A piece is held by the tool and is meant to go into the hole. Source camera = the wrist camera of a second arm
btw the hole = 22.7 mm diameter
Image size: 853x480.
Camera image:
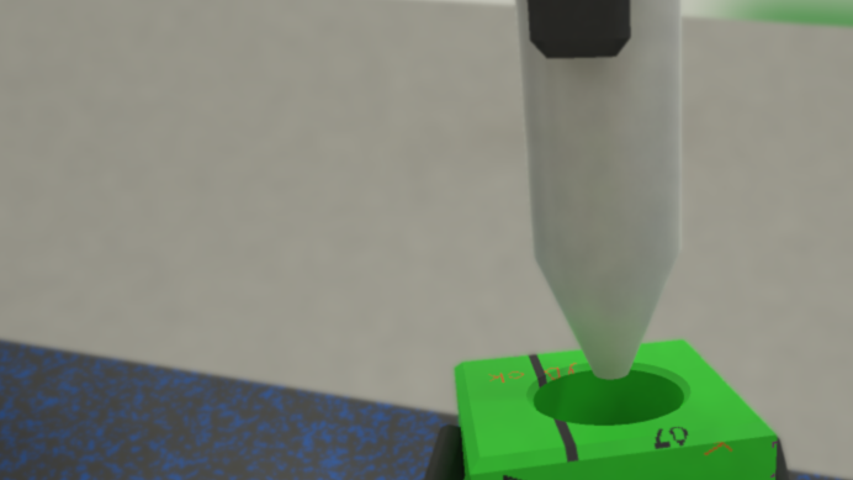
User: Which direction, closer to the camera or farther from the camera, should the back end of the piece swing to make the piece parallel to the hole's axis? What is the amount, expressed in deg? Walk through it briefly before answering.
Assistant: If it were straight, the piece would be seen about 68° from end-on
It's seen about 66° from end-on
Its back end leans 68 - 66 = 2° closer to the camera, so its tip points farther from the camera
=> 2 degrees farther
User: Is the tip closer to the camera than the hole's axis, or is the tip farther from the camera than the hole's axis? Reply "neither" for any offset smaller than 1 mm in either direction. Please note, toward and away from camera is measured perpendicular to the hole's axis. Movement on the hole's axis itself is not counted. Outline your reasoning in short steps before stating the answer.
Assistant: Tip at (611, 372), hole at (608, 390)
Gap along the axis ≈ 2.8 mm
Pushed straight in, it lands at (611, 389)
Its miss has a component of 1.3 px farther from the camera
Scale that way ≈ 2.58 px/mm
Offset = 1.3 / 2.58 = 0.5 mm
=> neither
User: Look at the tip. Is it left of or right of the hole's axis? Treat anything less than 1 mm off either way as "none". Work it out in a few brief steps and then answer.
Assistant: Tip at (611, 372), hole at (608, 390)
Gap along the axis ≈ 2.8 mm
Pushed straight in, it lands at (611, 389)
Its miss has a component of 3.2 px right
Scale that way ≈ 6.64 px/mm
Offset = 3.2 / 6.64 = 0.5 mm
=> none
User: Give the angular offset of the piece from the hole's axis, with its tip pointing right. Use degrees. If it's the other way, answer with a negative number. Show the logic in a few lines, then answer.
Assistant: Tip at (611, 372)
30 mm back along its center line: (604, 170)
If it were straight, that would be at (606, 169)
The difference has a component of 2.1 px left
At about 7.29 px/mm, that's 2.1 / 7.29 = 0.3 mm
Its back end leans asin(0.3 / 30) = 1° that way, so its tip points right
=> 1
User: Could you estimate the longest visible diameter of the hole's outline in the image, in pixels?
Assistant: 151
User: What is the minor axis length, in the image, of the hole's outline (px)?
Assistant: 59
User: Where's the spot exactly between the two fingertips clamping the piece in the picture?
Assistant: (593, 52)
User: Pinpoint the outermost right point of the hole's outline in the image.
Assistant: (683, 388)
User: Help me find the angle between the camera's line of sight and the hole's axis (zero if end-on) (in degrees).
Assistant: 67
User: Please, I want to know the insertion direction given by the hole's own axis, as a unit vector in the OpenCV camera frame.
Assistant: [0.02, 0.94, 0.33]
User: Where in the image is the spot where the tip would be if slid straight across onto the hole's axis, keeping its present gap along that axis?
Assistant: (608, 373)
